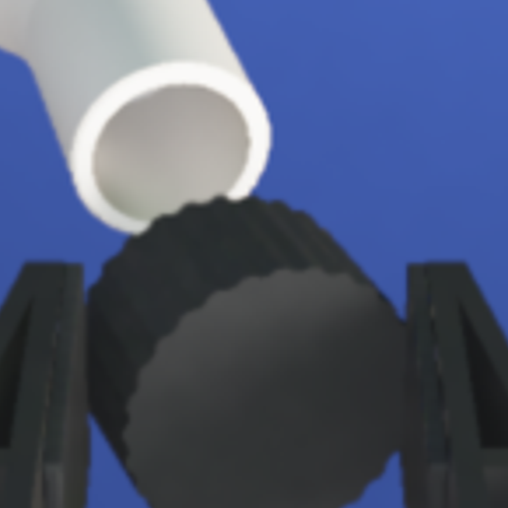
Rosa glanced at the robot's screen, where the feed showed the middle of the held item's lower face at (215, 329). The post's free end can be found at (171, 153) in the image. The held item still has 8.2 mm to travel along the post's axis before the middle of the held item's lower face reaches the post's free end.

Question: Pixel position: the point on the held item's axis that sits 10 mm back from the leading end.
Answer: (262, 394)
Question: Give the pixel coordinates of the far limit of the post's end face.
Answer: (204, 228)
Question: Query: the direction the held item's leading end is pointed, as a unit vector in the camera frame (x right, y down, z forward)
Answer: [-0.35, -0.39, 0.85]
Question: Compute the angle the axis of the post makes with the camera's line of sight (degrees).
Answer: 34
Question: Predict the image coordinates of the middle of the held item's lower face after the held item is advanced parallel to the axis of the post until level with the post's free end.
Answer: (189, 269)
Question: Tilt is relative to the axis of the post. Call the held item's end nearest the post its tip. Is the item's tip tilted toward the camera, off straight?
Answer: No.
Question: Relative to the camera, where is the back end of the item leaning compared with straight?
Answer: Toward the camera
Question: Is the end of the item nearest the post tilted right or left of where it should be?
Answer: left
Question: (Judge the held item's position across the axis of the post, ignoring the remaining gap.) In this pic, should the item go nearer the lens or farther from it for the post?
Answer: Nearer
